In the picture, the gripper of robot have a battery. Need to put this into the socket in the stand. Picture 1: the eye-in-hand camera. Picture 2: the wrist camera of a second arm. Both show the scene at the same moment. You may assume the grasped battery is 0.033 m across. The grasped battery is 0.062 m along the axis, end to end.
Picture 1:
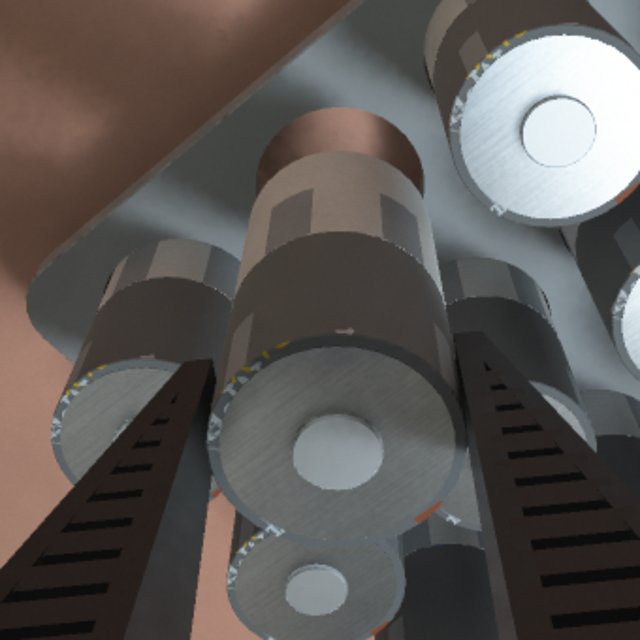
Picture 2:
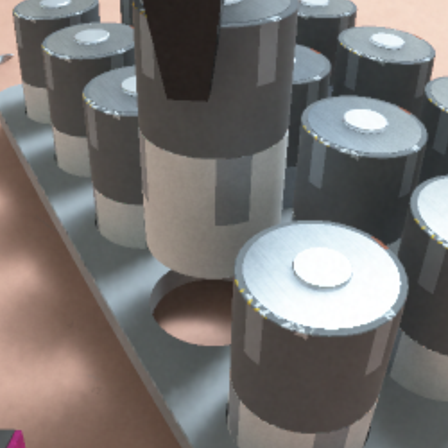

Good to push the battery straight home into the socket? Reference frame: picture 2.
Yes. It's lined up and straight, so slide it straight in.
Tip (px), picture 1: (339, 234)
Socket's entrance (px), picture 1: (340, 187)
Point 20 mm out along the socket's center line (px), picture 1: (340, 230)
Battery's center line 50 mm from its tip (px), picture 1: (338, 396)
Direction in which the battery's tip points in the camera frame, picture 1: [-0.03, -0.38, 0.92]
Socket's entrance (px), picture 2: (212, 299)
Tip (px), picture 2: (212, 235)
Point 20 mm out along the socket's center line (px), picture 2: (213, 241)
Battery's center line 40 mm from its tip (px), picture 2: (214, 89)
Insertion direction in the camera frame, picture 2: [-0.02, 0.71, 0.70]
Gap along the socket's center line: 22.0 mm
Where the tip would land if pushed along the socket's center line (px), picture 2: (212, 299)
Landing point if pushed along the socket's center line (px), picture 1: (339, 186)
